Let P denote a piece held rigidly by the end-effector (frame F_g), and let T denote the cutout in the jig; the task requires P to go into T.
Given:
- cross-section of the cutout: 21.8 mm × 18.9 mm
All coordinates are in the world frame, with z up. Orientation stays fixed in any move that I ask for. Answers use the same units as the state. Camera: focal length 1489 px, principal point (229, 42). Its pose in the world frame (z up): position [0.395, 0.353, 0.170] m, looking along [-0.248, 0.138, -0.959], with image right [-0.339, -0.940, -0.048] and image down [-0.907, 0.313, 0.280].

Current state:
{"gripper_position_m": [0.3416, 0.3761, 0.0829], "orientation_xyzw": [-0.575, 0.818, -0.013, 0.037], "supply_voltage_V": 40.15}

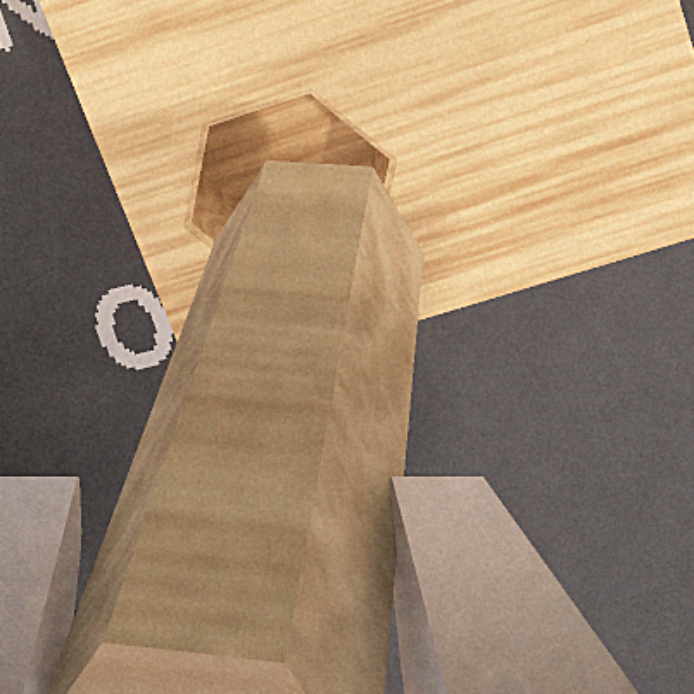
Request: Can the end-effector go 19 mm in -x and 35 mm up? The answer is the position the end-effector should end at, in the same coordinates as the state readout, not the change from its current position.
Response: [0.3226, 0.3761, 0.1179]
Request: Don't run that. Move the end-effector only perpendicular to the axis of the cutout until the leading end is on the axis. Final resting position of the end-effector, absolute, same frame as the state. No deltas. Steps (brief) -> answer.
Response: Now at [0.3416, 0.3761, 0.0829]
Move by [-0.0019, 0.0036, 0.0000]
x: 0.3416 - 0.0019 = 0.3397
y: 0.3761 + 0.0036 = 0.3797
z: 0.0829 + 0.0000 = 0.0829
Final answer: [0.3397, 0.3797, 0.0829]
